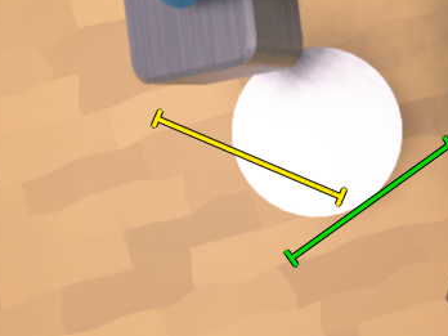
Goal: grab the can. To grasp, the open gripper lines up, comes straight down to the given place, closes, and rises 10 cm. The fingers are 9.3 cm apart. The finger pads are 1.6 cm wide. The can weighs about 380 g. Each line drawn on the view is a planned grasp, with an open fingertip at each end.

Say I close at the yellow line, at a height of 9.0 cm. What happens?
A finger hits the can on the way in.
